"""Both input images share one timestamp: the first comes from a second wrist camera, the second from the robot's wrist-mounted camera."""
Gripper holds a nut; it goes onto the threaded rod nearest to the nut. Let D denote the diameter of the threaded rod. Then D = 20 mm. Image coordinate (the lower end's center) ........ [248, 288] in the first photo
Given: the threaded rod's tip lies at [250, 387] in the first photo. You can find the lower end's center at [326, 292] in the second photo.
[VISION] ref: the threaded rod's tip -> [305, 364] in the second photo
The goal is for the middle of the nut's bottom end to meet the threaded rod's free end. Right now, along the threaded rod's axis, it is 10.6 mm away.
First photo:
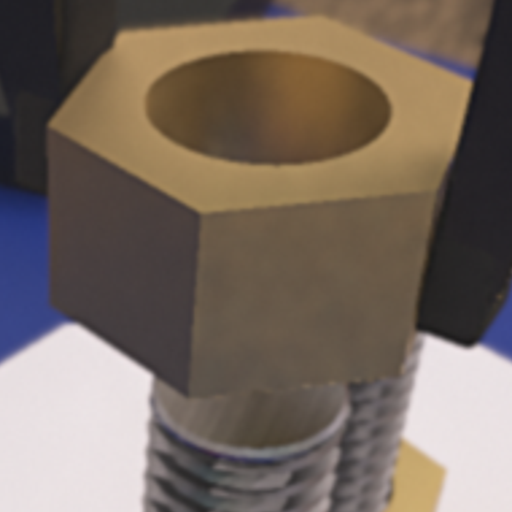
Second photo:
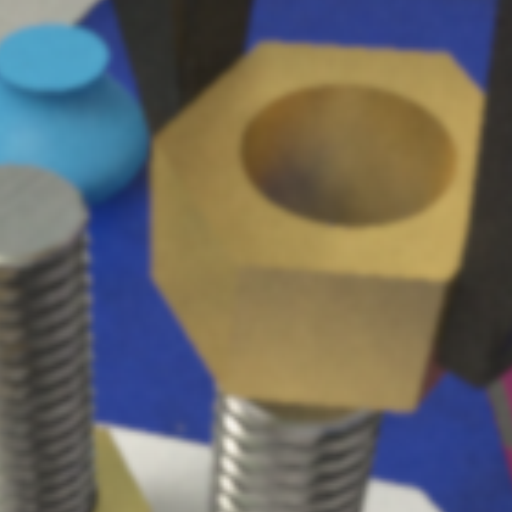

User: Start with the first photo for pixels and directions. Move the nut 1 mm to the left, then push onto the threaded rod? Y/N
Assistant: No. That move goes the wrong way. Swing the nut's tail end 3° nearer to the camera, pivoting on its lower end. Shift the nut 1 mm to the right. Then push it straight on.
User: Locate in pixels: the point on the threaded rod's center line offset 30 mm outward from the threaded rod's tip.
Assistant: [289, 86]
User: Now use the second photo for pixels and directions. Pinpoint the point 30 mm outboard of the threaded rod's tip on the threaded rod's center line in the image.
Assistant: [339, 118]
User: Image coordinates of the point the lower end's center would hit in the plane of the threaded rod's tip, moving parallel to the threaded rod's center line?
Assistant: [315, 369]
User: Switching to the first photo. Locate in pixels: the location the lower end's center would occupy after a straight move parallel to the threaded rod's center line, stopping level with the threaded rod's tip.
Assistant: [236, 383]
